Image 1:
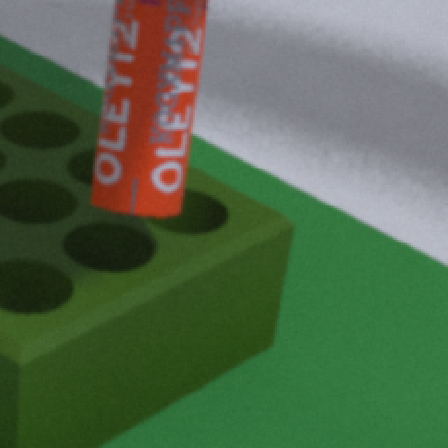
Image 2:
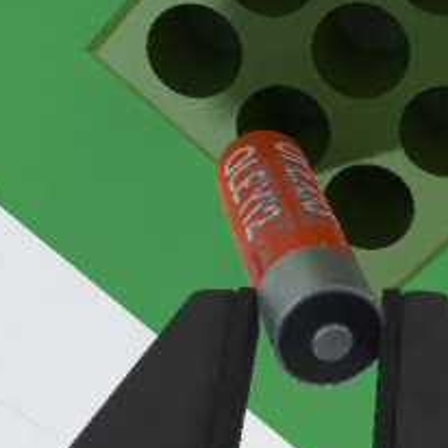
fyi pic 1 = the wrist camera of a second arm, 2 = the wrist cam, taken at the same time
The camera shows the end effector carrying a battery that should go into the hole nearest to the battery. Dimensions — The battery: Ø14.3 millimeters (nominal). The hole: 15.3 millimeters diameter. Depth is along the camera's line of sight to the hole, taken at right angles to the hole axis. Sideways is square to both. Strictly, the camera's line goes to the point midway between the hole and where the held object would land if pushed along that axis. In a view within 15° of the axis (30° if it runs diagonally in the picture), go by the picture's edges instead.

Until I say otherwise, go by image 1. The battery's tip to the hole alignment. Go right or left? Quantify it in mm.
Left, 3.6 mm

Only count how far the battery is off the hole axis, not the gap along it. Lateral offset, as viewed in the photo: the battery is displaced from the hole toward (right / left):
Right

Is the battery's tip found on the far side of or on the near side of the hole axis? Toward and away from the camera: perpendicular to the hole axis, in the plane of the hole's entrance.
Near side

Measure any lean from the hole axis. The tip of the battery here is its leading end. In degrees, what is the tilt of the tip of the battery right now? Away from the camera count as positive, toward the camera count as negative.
-21.2°

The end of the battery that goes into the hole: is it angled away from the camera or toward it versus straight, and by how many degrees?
Toward the camera, 21.2°

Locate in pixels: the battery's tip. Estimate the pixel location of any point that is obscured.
(135, 209)

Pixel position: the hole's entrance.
(108, 246)

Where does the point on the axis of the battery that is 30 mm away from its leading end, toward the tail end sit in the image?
(159, 16)

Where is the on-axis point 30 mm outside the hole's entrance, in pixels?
(124, 78)

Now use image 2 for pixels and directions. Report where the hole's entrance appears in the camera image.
(283, 131)

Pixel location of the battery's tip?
(261, 172)

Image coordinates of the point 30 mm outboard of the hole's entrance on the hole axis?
(242, 208)

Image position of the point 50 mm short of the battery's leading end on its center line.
(331, 339)

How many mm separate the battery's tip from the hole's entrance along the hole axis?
8.7 mm

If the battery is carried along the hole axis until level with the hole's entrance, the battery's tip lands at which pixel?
(271, 151)

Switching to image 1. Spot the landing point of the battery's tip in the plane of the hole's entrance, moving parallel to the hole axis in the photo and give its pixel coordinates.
(130, 254)
